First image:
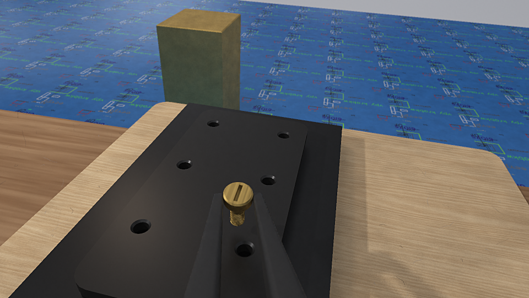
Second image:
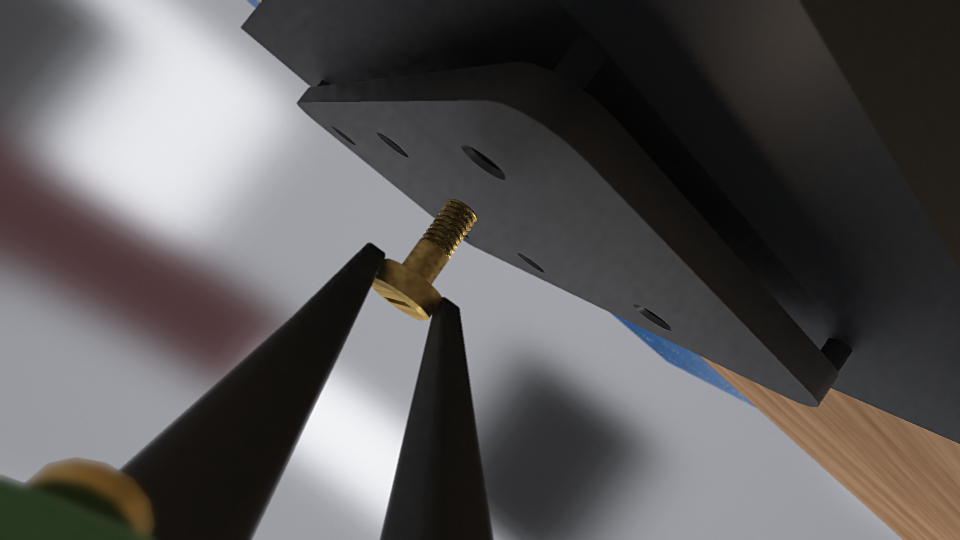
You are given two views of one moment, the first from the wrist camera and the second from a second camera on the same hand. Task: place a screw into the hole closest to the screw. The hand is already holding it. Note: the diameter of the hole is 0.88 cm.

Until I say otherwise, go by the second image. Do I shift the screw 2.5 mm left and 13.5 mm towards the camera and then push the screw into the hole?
No. Swing the screw's back end 12° away from the camera, pivoting on its leading end. Then make that move, and push it straight in.
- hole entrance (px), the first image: (244, 248)
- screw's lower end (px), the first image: (237, 220)
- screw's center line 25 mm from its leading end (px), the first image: (238, 193)
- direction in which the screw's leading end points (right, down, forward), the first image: [-0.07, 0.69, 0.72]
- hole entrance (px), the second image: (483, 162)
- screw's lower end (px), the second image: (463, 209)
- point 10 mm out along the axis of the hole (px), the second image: (454, 201)
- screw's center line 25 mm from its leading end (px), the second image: (398, 300)
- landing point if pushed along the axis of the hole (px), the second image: (485, 179)
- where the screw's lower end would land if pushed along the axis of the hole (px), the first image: (237, 230)
